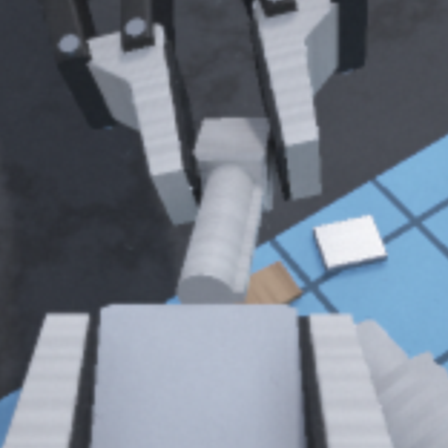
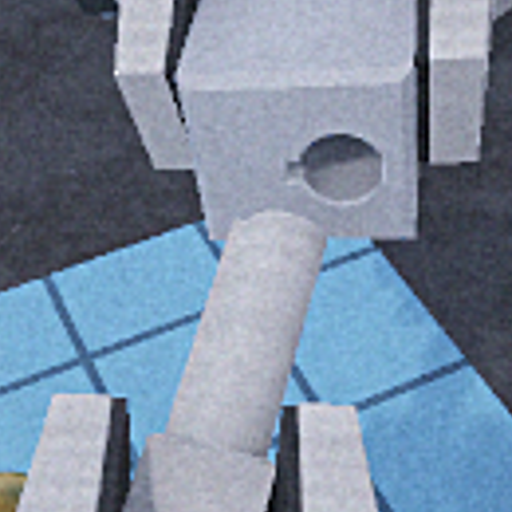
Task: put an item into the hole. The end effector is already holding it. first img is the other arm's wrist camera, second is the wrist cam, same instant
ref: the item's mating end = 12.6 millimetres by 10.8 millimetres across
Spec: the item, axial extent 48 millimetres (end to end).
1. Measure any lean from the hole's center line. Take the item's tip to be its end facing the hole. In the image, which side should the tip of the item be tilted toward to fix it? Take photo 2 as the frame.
Left
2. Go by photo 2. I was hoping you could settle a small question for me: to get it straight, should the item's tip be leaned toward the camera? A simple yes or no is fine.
No
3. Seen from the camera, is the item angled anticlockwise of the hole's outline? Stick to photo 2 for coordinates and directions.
No
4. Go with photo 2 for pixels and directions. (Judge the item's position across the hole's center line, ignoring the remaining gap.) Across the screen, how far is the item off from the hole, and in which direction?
5.9 mm to the left
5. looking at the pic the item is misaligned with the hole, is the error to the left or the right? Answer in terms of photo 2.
to the left
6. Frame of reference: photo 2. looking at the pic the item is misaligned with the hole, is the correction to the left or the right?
to the right
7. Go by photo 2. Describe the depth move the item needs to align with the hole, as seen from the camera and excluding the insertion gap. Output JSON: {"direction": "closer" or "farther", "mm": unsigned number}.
{"direction": "closer", "mm": 3.8}
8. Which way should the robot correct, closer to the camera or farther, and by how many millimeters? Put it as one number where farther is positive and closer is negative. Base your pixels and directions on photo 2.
-3.8 mm
